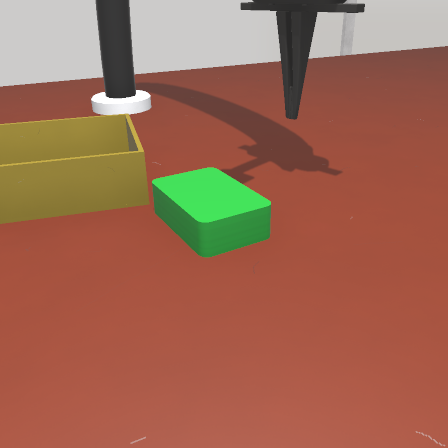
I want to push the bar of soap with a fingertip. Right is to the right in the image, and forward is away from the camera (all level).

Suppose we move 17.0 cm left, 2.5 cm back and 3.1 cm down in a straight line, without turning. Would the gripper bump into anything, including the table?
Yes
